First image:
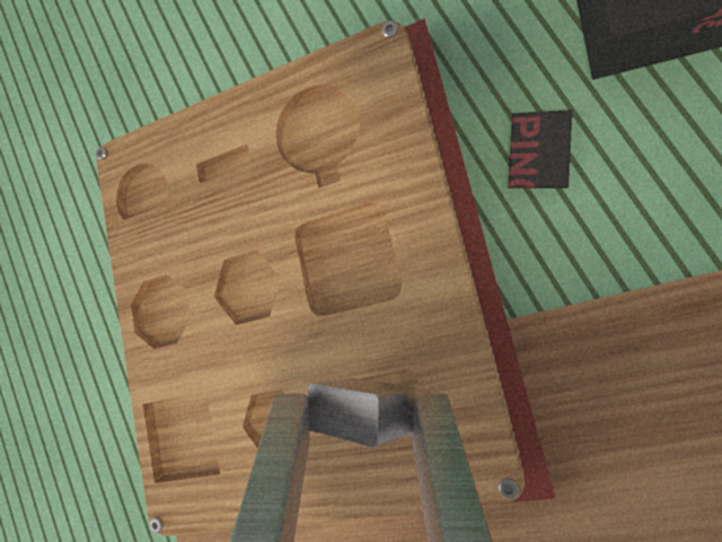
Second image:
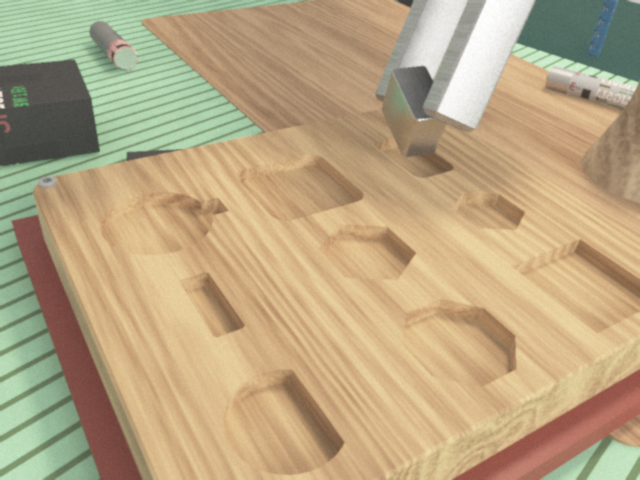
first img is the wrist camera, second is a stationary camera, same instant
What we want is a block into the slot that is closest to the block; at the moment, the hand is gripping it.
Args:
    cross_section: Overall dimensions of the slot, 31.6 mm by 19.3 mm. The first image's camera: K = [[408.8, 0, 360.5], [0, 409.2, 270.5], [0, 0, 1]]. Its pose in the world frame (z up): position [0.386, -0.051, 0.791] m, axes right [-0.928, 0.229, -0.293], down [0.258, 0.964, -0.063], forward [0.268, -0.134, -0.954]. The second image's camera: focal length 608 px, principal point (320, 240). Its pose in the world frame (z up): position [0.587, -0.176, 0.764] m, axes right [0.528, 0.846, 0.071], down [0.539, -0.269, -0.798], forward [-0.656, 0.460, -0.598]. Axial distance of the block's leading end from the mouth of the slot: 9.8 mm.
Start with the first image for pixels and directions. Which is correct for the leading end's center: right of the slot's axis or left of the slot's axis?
right
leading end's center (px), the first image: (379, 403)
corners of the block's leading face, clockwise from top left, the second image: (380, 108), (412, 103), (436, 153), (402, 158)
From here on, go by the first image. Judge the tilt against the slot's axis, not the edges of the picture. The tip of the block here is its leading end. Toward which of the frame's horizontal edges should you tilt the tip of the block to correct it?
Toward the top edge
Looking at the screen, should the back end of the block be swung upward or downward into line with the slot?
downward
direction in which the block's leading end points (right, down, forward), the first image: [0.60, 0.12, 0.79]
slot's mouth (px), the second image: (413, 155)
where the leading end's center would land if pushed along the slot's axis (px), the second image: (404, 152)
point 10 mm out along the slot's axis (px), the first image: (370, 411)
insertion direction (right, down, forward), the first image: [0.29, 0.06, 0.95]
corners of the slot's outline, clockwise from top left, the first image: (331, 384), (415, 368), (428, 425), (342, 438)
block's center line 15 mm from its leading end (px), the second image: (417, 102)
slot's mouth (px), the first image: (378, 403)
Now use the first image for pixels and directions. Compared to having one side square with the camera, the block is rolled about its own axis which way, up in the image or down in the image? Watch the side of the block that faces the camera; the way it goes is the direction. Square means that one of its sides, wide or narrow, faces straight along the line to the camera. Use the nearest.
down
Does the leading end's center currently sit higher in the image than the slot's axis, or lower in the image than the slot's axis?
higher
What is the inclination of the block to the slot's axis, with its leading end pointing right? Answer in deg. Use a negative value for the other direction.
20
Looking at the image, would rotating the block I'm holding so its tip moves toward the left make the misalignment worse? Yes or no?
No
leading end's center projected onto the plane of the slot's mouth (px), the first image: (386, 396)
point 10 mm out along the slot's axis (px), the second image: (417, 132)
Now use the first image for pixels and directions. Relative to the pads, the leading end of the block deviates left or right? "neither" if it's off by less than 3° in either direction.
right
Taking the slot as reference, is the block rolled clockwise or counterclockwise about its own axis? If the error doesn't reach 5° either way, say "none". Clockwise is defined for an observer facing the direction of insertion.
clockwise
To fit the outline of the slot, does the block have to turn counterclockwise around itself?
yes
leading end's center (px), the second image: (407, 130)
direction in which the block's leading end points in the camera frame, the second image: [-0.11, 0.54, 0.84]
